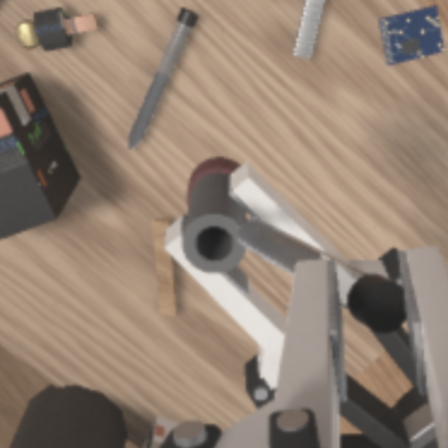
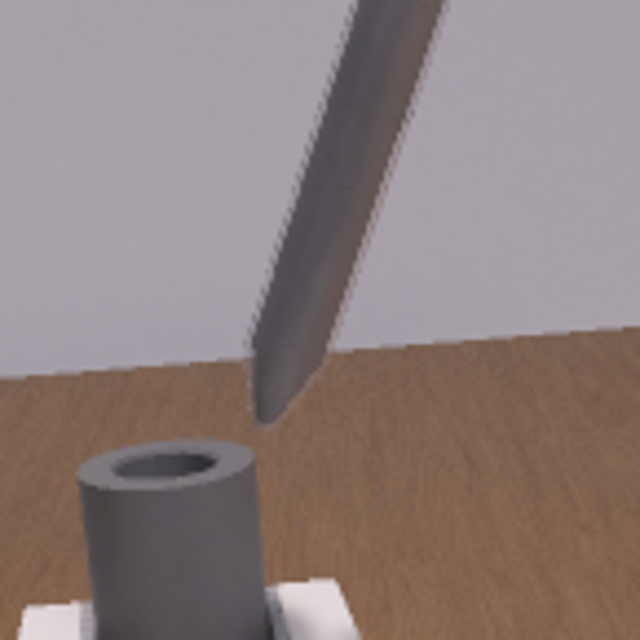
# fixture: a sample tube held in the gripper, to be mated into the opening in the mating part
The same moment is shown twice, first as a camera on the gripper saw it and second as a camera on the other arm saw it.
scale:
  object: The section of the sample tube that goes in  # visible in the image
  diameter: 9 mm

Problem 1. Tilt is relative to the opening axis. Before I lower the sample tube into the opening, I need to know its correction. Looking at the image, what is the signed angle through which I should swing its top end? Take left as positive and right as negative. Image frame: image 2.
21.3°
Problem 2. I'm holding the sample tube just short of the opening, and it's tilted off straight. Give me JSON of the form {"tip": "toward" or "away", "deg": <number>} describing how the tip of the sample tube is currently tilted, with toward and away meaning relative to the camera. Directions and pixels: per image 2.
{"tip": "away", "deg": 5.3}
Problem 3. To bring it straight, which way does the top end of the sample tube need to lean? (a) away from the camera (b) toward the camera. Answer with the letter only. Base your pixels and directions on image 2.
a
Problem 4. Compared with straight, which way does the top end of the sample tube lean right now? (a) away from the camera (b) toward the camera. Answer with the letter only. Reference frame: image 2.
b
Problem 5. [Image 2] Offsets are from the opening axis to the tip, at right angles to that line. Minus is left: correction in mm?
-10.6 mm
